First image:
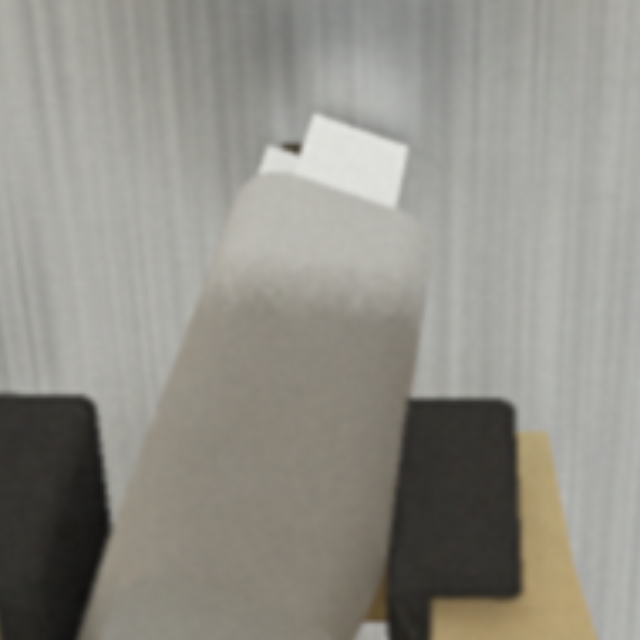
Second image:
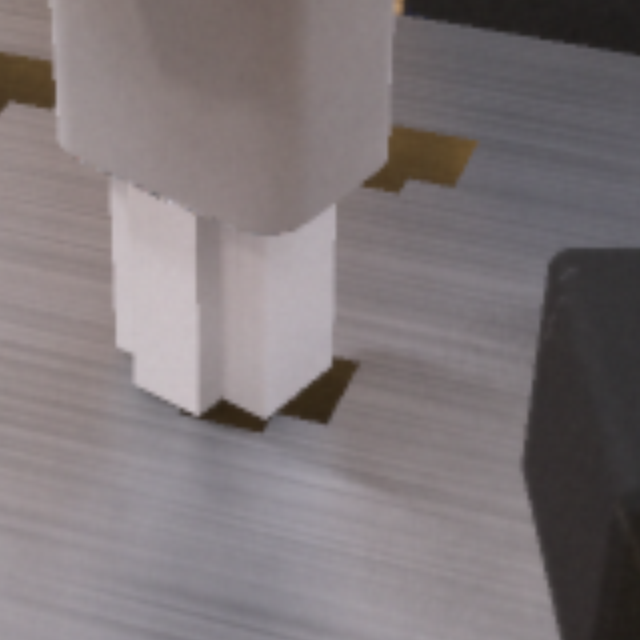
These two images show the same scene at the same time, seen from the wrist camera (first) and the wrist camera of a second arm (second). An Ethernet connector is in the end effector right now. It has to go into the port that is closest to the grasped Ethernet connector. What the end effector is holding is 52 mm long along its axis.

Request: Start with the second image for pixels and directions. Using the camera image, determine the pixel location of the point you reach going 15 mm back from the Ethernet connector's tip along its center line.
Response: (221, 153)
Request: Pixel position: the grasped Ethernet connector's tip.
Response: (223, 359)
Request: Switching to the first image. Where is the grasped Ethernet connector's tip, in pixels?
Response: (335, 202)
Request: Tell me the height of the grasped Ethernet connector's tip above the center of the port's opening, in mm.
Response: 0.5 mm
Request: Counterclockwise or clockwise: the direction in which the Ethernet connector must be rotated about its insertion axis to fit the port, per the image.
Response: counterclockwise
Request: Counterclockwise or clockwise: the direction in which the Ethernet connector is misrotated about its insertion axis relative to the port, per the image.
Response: clockwise
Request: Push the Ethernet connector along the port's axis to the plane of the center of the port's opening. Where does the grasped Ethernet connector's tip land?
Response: (336, 199)
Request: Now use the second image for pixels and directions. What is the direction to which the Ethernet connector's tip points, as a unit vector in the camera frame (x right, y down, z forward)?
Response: [0.03, 0.81, 0.59]
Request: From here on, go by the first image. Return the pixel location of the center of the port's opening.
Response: (334, 223)
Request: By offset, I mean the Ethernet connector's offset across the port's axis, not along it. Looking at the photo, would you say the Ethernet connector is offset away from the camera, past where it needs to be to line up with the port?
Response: No
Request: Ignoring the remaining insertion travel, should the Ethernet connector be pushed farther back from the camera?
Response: Yes.
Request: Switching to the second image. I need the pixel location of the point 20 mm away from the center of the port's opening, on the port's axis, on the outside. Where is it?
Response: (261, 84)
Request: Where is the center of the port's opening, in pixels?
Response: (250, 372)
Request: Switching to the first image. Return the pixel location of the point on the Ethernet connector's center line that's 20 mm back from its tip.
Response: (295, 349)
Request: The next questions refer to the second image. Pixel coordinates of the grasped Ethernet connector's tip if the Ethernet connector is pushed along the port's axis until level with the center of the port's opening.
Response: (223, 365)
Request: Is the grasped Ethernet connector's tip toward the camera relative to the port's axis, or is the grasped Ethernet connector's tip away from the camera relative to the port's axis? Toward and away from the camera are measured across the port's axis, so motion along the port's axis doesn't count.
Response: away
